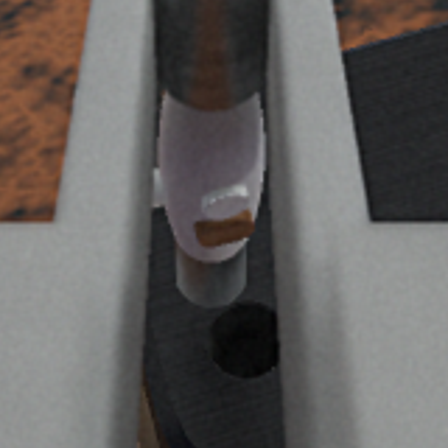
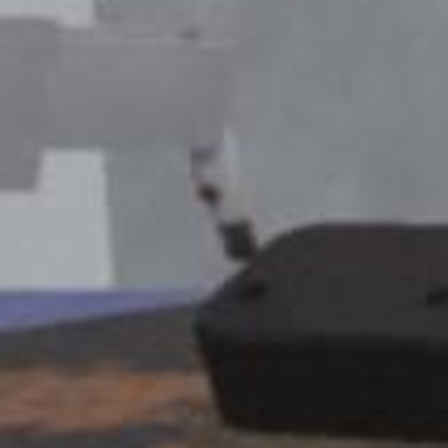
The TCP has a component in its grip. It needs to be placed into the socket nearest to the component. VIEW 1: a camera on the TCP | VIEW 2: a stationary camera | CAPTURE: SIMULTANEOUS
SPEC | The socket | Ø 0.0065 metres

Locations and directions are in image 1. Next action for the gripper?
Swing the component's back end 4° left and 4° to the far side, pivoting on its leading end. Shift the component 2.2 mm right and 2.8 mm to the near side. Then slide it straight in.
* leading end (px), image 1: (211, 275)
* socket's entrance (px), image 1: (246, 339)
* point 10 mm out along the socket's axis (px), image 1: (238, 275)
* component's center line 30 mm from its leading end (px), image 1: (211, 70)
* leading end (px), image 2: (242, 253)
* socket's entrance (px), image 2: (250, 291)
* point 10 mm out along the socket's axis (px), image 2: (235, 241)
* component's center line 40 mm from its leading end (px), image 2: (184, 56)
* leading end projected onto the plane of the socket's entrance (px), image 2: (251, 282)
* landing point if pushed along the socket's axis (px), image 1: (216, 313)
